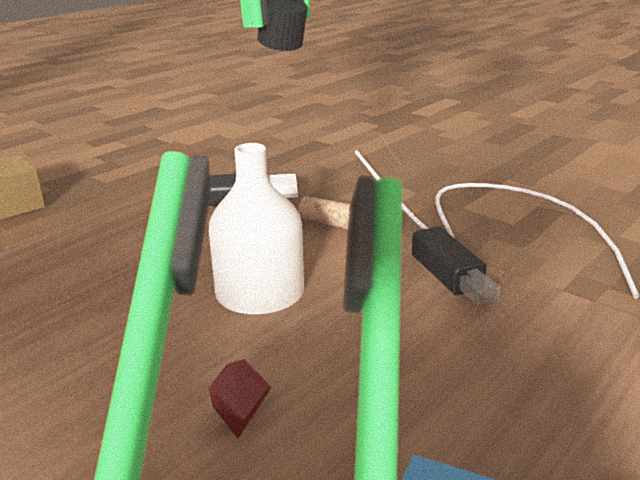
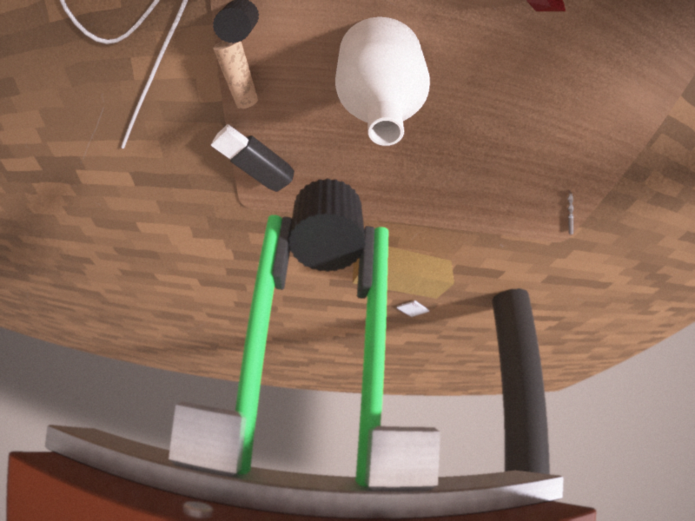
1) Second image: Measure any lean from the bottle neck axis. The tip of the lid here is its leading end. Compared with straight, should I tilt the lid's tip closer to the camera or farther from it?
Closer to the camera.
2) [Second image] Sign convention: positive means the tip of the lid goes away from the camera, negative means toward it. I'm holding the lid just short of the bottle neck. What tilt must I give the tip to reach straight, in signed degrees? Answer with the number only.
-14
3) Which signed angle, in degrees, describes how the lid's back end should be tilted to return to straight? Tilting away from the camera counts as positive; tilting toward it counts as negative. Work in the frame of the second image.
+14°
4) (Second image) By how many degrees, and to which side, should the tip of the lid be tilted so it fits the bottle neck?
4° to the right
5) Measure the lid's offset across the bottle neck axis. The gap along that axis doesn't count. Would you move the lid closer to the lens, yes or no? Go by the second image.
No
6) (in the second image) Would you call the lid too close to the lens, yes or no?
Yes
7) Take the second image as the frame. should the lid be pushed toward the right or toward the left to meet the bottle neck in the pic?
toward the right
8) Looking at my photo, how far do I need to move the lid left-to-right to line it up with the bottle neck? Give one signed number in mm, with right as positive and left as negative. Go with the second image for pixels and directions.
+18 mm
